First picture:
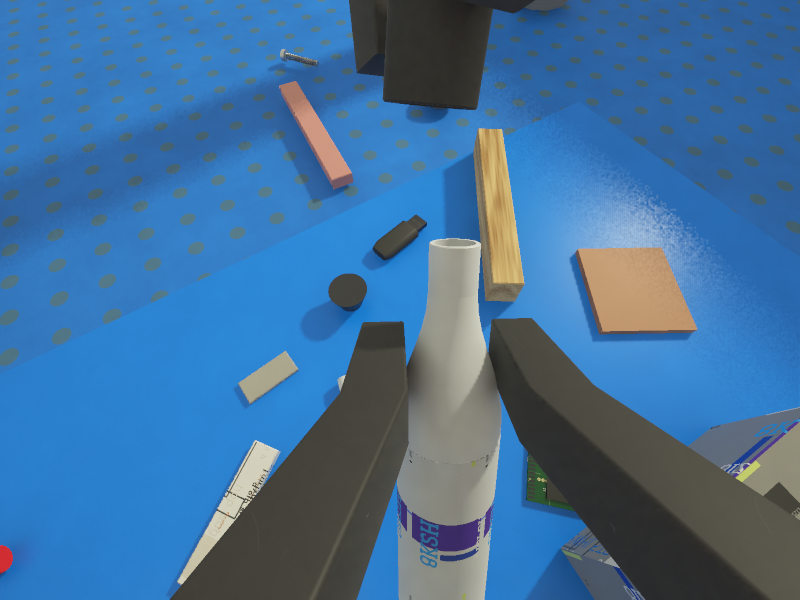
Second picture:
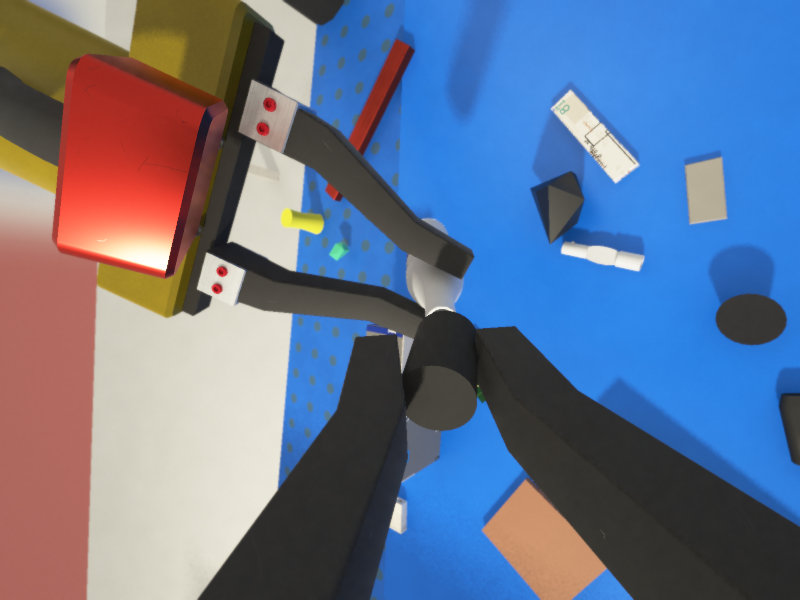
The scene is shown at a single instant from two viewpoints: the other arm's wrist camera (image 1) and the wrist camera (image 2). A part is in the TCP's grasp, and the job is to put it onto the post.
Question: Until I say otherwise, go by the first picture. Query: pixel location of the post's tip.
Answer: [454, 242]

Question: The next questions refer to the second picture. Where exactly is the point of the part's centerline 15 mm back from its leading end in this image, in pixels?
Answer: [441, 370]

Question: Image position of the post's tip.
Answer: [441, 320]

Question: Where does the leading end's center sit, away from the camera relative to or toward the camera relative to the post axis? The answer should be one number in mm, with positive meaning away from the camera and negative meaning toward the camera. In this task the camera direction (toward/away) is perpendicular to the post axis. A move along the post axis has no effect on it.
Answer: -7.1

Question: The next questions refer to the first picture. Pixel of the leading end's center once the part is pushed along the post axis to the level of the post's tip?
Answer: [427, 246]

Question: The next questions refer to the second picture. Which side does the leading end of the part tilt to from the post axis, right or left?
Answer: right

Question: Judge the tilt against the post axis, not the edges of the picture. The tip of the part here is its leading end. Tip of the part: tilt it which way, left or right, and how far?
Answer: 10° to the left

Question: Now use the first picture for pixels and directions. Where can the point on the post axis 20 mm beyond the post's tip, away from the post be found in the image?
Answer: [459, 137]

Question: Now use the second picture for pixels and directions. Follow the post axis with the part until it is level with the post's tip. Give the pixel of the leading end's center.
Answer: [440, 301]

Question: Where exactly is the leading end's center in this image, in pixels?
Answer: [446, 337]

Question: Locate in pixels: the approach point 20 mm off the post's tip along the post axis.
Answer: [447, 351]

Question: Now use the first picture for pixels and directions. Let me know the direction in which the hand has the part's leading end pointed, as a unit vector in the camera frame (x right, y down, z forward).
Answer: [-0.08, 0.88, 0.46]

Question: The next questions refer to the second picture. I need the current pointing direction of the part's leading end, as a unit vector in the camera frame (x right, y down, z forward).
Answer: [0.20, -0.40, 0.89]

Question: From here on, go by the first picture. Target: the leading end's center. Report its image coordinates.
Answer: [429, 105]

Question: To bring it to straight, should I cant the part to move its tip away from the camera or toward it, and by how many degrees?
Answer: Tip toward the camera, 8°

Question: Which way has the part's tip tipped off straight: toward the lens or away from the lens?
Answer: Away from the lens, by 8°.
